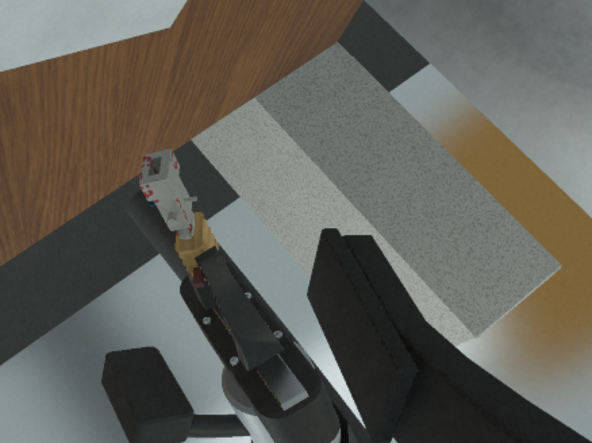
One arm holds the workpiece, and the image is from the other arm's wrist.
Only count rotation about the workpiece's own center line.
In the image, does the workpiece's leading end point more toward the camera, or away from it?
Toward
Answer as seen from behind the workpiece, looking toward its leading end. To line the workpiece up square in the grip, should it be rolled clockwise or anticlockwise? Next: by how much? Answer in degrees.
Clockwise, 30°
